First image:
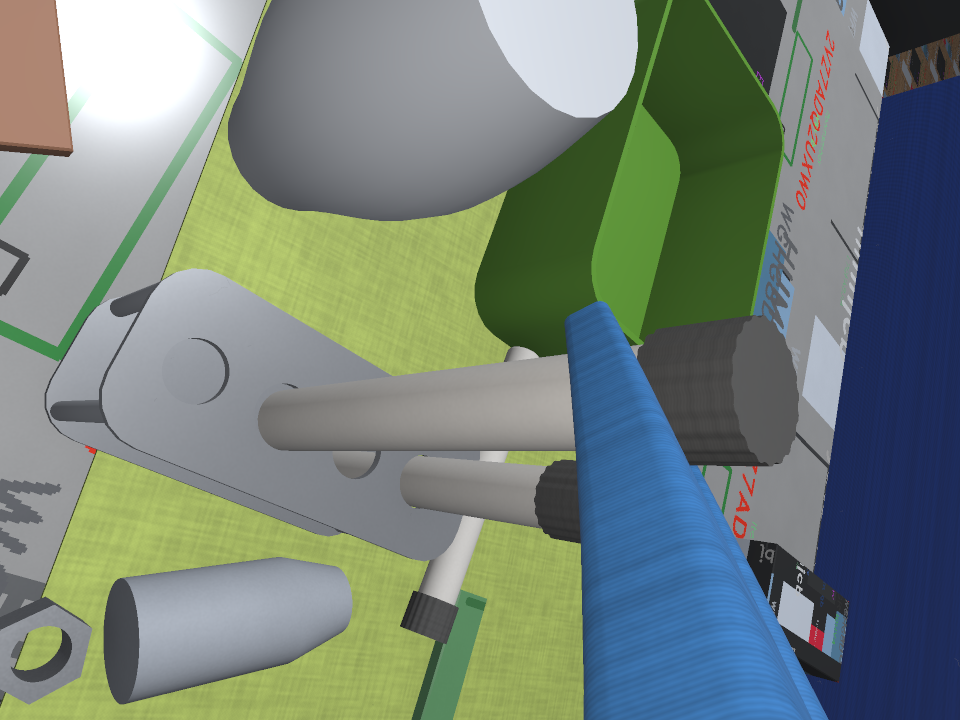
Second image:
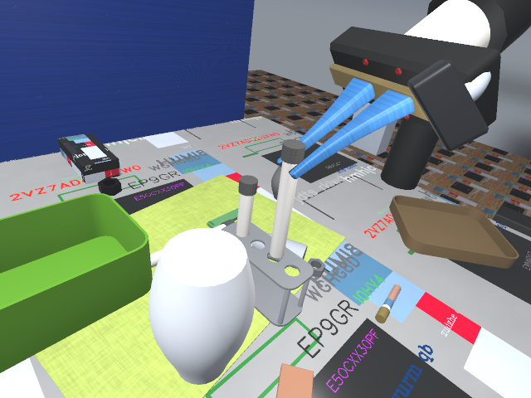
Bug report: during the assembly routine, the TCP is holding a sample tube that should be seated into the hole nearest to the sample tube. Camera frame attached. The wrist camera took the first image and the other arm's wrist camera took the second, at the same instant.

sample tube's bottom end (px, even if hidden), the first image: (284, 420)
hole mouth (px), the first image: (283, 413)
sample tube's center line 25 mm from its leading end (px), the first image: (344, 416)
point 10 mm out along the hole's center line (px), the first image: (304, 414)
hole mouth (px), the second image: (274, 256)
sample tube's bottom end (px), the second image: (276, 253)
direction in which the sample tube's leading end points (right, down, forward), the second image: [-0.10, 0.82, 0.56]
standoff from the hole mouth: 3.1 mm
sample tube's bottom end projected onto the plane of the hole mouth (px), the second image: (276, 256)
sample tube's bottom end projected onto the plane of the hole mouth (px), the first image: (277, 420)
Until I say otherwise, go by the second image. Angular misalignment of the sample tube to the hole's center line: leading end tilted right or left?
right
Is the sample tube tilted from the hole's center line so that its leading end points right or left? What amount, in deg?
2° right
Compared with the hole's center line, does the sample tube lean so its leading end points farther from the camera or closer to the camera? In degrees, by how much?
2° farther
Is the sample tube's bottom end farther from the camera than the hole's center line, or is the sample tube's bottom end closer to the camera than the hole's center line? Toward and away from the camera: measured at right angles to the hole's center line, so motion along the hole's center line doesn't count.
farther
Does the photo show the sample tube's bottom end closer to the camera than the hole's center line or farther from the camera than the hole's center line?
farther
